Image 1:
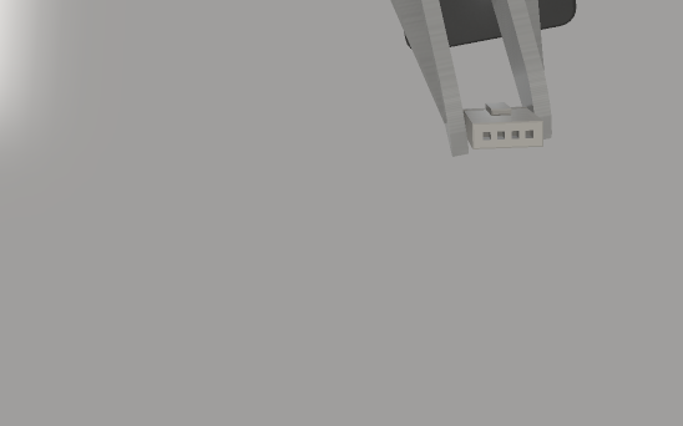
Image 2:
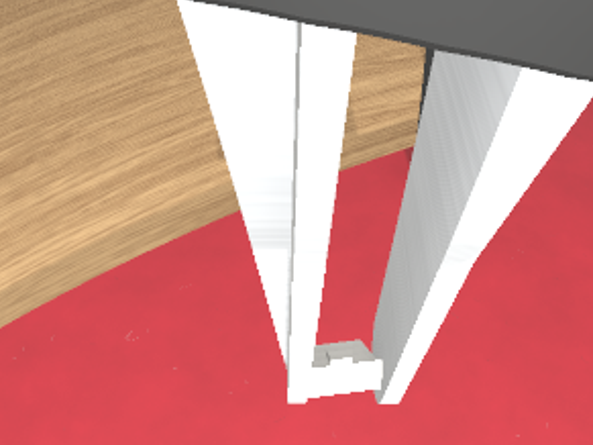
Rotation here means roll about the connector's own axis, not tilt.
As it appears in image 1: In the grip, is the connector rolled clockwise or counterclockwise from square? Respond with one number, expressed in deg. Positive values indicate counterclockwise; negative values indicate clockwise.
-9
